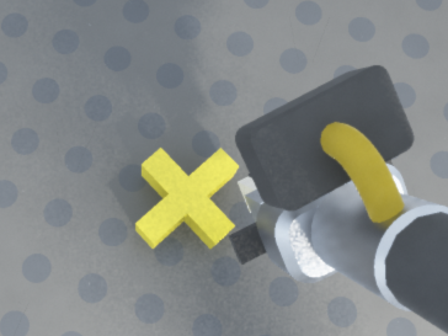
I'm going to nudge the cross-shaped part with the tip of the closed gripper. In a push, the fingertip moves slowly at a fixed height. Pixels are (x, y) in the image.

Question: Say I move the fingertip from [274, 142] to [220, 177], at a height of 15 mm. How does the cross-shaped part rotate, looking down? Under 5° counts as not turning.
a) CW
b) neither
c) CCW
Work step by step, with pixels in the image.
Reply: In the image, it goes mostly left.
The center of mass is at [186, 199].
The push's line passes through the center of mass.
Pushing left, through the center of mass, slides it with almost no turn.
Answer: b
